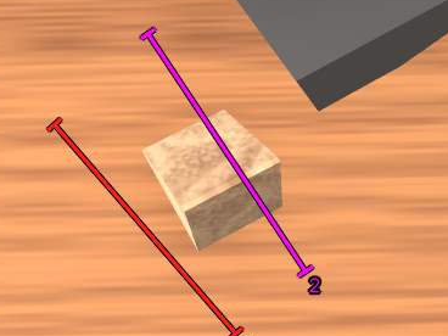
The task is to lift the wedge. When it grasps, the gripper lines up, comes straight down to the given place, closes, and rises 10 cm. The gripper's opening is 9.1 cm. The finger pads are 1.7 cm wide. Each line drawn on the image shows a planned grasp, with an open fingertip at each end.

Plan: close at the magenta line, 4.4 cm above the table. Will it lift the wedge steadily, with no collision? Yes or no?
No
